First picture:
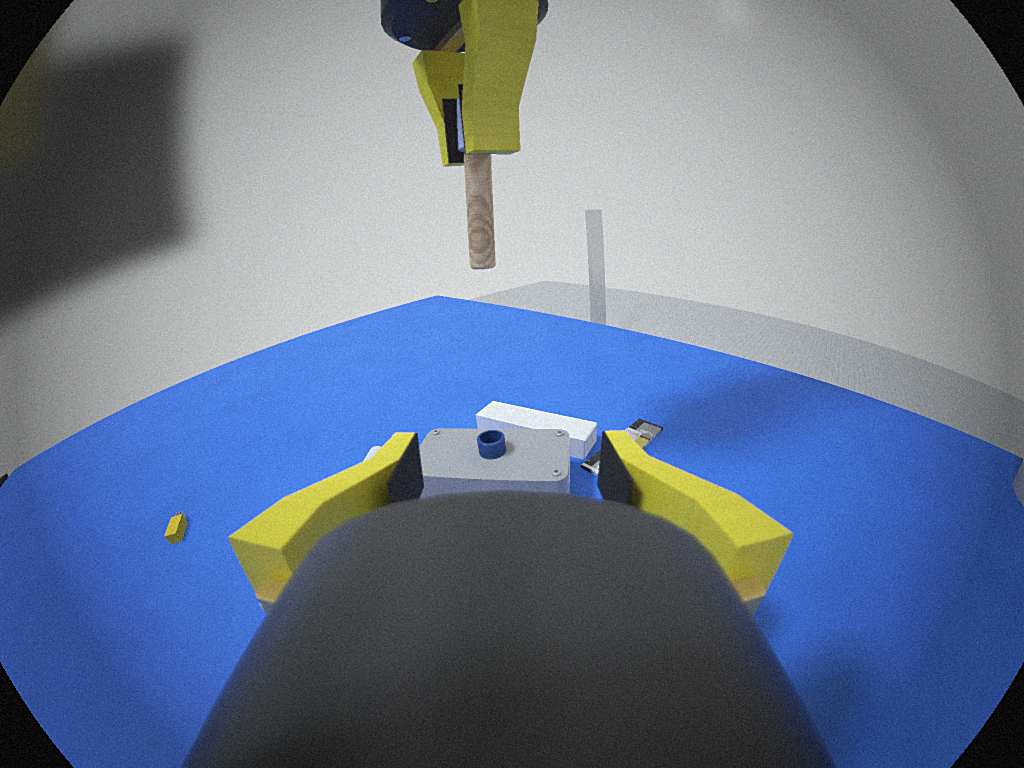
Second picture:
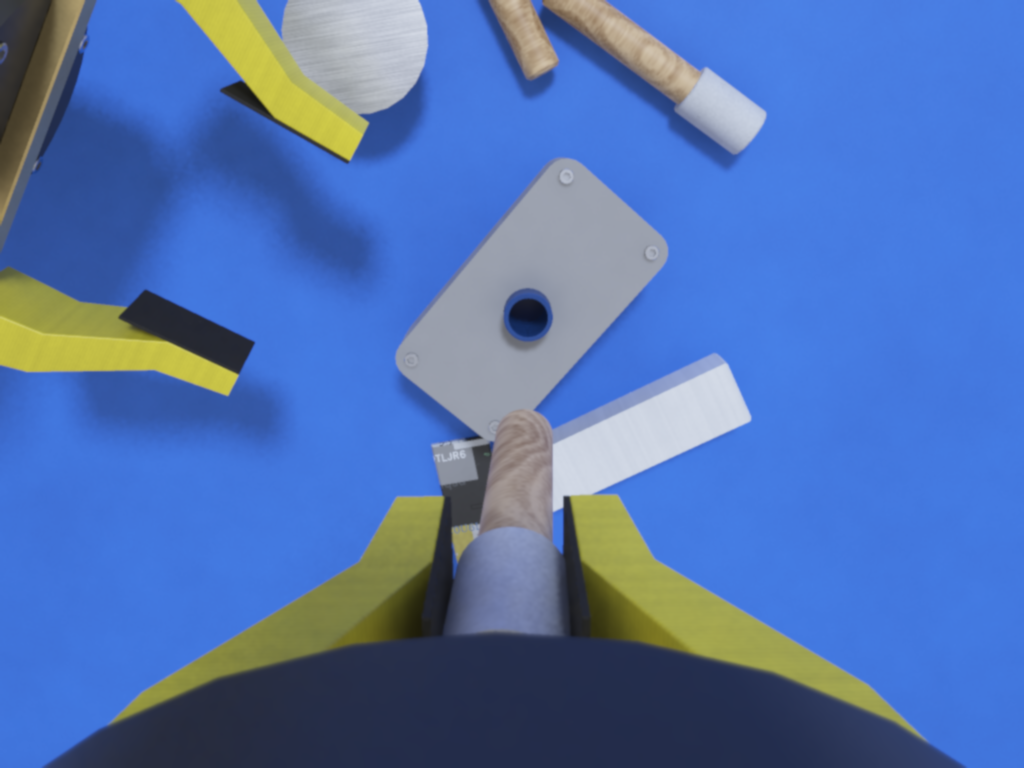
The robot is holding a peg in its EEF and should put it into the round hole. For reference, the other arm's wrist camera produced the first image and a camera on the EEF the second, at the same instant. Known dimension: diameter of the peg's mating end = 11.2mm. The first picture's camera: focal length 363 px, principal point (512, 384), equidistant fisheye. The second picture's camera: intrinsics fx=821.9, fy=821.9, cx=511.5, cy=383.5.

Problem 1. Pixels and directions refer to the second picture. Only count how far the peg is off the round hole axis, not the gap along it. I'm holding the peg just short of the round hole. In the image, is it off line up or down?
down

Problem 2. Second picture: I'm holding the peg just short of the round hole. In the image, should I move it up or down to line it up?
up

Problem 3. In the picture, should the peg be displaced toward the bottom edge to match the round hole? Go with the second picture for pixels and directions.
No

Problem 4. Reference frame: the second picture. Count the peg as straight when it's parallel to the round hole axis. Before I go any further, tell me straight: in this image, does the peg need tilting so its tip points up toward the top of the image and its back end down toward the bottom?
No

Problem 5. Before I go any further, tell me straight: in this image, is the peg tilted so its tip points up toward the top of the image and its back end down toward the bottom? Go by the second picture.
Yes

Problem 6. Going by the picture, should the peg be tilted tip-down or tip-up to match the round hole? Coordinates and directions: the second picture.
tip-down

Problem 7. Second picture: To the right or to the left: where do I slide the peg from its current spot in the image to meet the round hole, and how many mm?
To the right, 3 mm

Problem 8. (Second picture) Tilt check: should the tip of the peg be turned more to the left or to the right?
left

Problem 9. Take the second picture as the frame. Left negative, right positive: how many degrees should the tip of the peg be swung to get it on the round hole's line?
-2.8°
